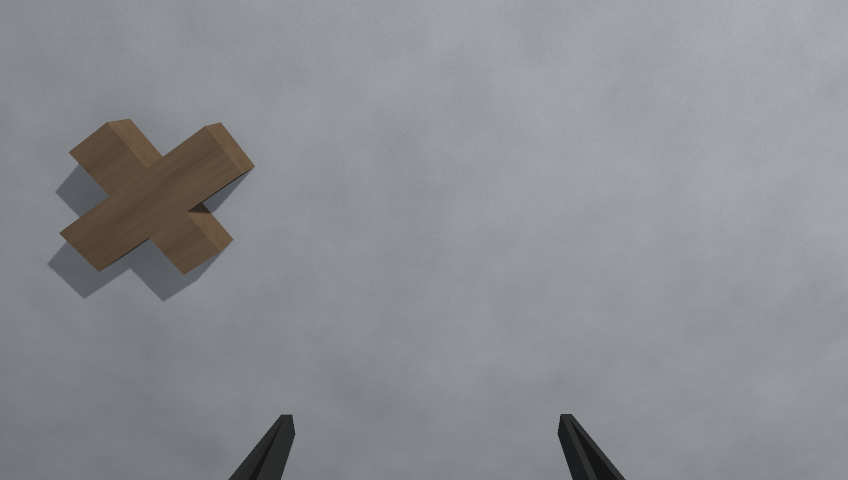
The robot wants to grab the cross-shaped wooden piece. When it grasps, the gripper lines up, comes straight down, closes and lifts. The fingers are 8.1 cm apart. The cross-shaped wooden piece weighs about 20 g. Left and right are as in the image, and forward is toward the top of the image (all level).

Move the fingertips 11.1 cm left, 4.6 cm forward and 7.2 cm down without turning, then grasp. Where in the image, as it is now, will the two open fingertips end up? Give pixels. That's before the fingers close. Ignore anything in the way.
(71, 209) and (260, 208)

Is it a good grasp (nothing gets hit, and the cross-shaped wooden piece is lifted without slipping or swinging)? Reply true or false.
true
